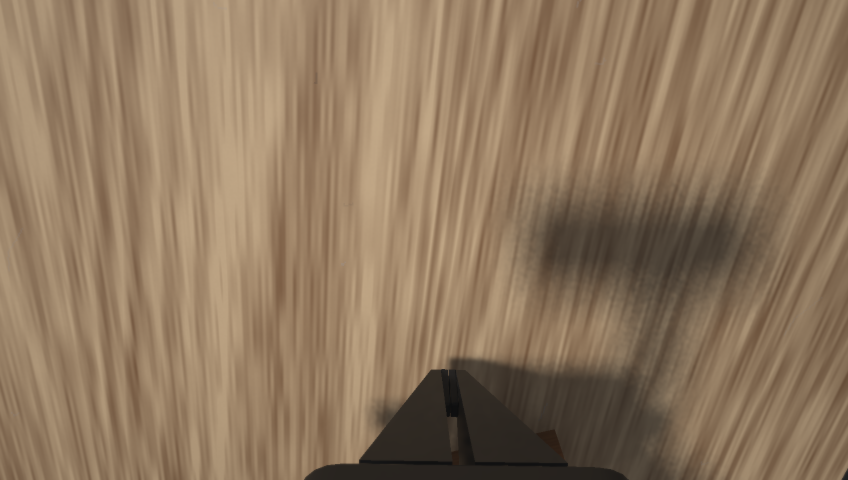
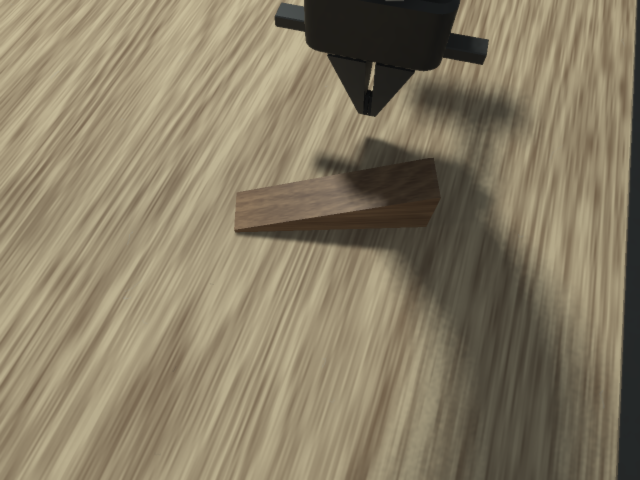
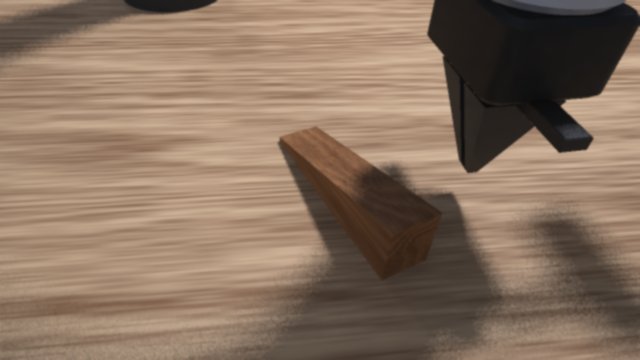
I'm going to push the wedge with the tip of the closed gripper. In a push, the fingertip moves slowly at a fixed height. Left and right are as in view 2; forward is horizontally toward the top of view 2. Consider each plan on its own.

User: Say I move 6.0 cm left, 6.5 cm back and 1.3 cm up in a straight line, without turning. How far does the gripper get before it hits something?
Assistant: All the way

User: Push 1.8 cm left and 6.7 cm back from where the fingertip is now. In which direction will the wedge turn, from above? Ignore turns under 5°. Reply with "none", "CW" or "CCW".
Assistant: CCW

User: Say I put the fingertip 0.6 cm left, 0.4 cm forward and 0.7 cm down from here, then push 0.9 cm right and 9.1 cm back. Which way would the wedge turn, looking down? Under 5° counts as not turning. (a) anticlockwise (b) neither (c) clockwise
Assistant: c

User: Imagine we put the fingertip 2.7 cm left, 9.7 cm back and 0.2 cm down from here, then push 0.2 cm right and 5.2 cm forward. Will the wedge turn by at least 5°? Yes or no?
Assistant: Yes

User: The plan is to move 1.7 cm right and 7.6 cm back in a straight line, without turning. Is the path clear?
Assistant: No

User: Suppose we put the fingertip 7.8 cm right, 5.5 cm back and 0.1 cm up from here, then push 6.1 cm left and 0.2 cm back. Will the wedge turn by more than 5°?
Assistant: No.

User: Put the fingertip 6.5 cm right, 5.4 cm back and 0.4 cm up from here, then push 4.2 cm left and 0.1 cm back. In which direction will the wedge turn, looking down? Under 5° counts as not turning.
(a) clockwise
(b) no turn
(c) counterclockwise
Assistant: b

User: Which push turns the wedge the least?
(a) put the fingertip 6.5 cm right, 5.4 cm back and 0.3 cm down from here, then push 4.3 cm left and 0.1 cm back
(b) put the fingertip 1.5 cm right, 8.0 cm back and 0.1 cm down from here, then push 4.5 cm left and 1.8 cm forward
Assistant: (a)

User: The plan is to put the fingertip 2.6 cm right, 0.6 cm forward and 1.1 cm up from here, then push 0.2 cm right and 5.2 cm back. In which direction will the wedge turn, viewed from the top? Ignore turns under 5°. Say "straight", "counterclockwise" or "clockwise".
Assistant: clockwise

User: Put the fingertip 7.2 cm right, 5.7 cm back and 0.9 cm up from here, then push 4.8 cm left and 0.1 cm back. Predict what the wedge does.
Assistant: It slides along with almost no turn.
